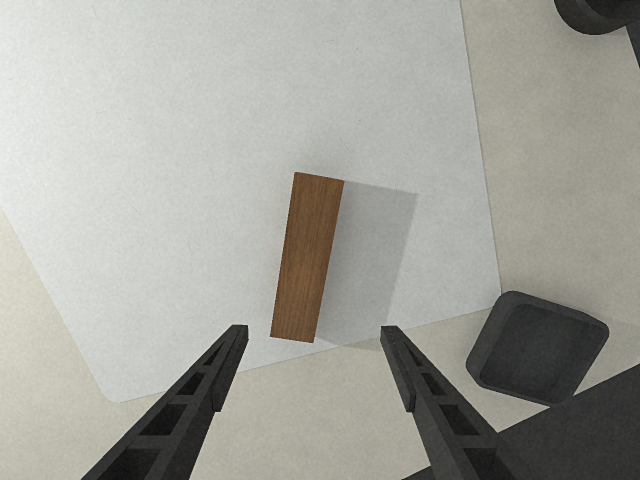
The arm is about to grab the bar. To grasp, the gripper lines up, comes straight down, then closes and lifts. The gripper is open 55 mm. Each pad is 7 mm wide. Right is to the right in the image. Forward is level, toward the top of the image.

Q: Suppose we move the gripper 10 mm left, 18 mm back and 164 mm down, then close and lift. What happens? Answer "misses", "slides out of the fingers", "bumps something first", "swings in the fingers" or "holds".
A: holds
